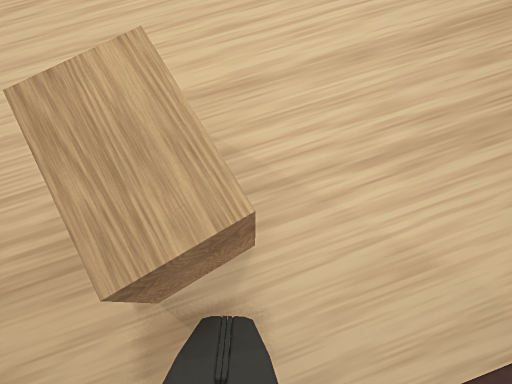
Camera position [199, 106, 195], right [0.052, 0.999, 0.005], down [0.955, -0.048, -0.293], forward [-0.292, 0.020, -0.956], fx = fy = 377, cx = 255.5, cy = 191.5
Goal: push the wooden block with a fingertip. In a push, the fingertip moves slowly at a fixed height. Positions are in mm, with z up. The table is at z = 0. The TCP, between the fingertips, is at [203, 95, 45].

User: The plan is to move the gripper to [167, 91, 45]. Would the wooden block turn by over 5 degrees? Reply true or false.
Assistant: true

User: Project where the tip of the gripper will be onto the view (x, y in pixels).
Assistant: [213, 225]

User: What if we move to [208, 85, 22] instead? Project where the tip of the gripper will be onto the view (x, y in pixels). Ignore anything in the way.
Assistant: [208, 331]

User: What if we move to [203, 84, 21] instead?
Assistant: [205, 319]

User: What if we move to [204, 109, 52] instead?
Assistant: [263, 319]

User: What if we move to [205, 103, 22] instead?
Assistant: [247, 322]

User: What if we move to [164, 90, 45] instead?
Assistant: [211, 218]
